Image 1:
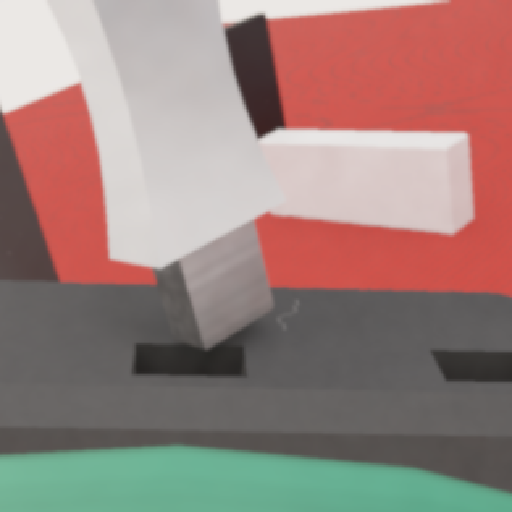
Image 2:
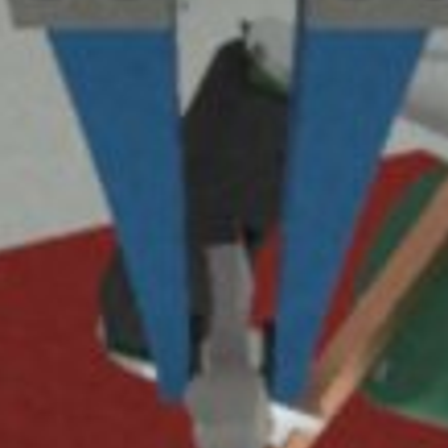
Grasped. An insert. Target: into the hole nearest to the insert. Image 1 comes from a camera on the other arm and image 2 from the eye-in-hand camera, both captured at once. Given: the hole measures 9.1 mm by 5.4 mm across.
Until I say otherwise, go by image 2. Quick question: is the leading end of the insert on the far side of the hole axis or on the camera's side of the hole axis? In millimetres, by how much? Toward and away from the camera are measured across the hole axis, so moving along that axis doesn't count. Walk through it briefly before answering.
Image 2: tip at (230, 231), hole at (240, 243)
Image 1: tip at (224, 325), hole at (189, 359)
Let g be the gap along the axis, d the offset away from image 2's camera, and s the offset to the right in image 2
s ≈ -1.2 mm
In image 2 it looks -2.9 mm out along the axis: 0.64 g + 0.77 d = -2.9
In image 1 it looks 3.0 mm out along the axis: 0.88 g - 0.31 d - 0.36 s = 3.0
Solving: g = 1.2 mm, d = -4.8 mm
Answer: Camera's side, 4.8 mm
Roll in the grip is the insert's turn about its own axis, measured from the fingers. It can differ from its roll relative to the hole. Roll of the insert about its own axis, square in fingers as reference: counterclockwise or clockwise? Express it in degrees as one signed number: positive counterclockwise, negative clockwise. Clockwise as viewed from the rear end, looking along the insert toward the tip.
12
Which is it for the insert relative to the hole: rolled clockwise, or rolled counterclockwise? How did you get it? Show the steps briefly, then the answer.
Across its tip, its midline runs from (221, 232) to (240, 230)
Matched to the hole, that would run from (221, 228) to (239, 234)
So it's rolled about 40° counterclockwise
Answer: Counterclockwise
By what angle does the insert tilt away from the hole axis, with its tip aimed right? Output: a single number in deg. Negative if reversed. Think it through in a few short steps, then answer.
Tip at (230, 231)
30 mm back along its center line: (231, 358)
If it were straight, that would be at (258, 332)
The difference has a component of 33.4 px left
At about 5.4 px/mm, that's 33.4 / 5.4 = 6.2 mm
Its rear end leans asin(6.2 / 30) = 12° that way, so its tip points right
Answer: 12
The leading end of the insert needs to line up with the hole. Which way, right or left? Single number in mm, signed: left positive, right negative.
-1.2
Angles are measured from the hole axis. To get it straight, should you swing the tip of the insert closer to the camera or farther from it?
farther
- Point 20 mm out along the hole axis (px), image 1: (196, 107)
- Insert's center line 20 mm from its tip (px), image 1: (160, 86)
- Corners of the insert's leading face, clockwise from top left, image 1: (176, 341), (241, 302), (272, 309), (206, 350)
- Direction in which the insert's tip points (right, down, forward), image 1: [0.25, 0.85, 0.46]
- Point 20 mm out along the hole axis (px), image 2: (258, 308)
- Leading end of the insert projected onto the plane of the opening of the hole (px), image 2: (229, 227)
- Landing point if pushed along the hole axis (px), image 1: (224, 338)
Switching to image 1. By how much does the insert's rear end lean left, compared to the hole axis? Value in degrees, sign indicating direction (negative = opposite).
16
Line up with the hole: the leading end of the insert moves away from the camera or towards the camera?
Towards
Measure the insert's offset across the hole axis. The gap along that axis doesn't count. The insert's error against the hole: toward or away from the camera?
Away
